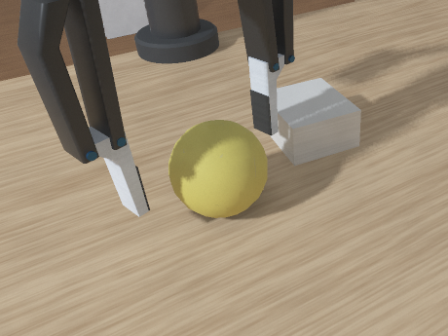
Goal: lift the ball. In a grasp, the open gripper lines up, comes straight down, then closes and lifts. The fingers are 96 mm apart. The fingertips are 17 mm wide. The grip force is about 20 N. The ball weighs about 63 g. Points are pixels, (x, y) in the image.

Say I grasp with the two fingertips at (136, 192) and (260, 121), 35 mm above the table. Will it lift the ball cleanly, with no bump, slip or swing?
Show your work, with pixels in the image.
Way in: clear.
The fingers overlap it by 23 mm from their tips.
Width at the pads: 55 mm
Once gripped, the pads press on it about 15° from head-on.
Weight: about 63 g
Center of mass: (219, 168), 12 mm horizontally from the middle of where it's gripped
The pads can hold that.
Answer: Yes
